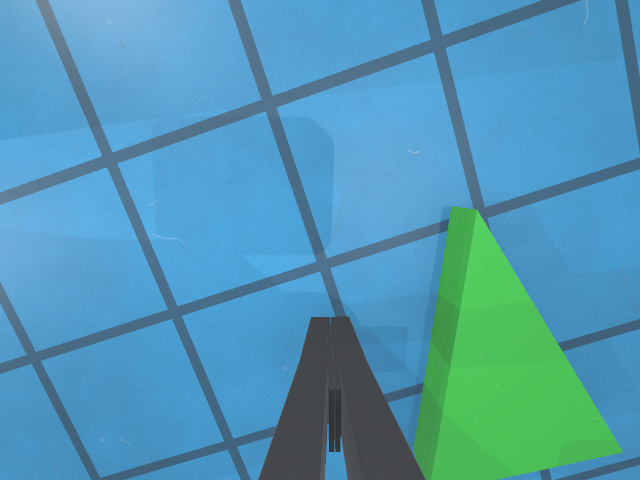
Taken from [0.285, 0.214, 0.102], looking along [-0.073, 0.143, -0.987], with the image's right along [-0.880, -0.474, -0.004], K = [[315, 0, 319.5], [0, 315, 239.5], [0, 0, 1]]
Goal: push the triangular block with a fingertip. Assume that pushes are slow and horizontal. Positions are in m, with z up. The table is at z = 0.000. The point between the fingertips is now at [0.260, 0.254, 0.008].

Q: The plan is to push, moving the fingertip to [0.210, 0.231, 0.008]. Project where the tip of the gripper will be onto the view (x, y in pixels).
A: [500, 350]

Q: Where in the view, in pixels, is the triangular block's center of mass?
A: [494, 377]

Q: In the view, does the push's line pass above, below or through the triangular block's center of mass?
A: Above it

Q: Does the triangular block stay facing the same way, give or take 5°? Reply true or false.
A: false
